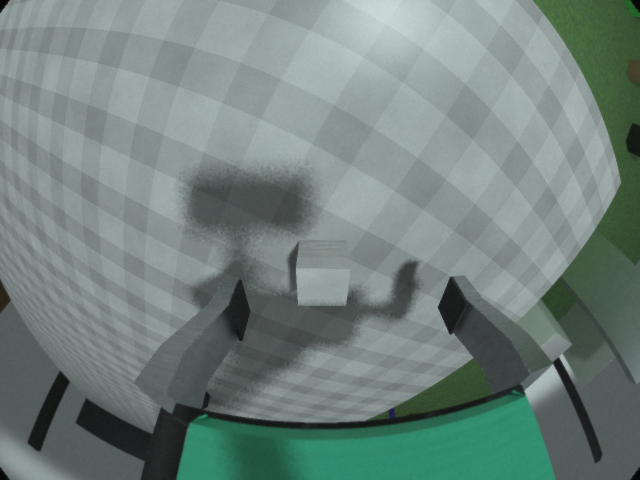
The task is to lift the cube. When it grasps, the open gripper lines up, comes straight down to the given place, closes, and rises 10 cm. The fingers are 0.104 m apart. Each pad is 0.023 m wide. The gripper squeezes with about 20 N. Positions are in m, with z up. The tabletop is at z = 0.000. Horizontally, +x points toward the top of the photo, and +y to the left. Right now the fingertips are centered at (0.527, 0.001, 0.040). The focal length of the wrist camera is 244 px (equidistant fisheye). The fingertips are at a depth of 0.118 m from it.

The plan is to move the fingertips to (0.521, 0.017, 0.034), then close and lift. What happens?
The fingers miss it, and close on air.
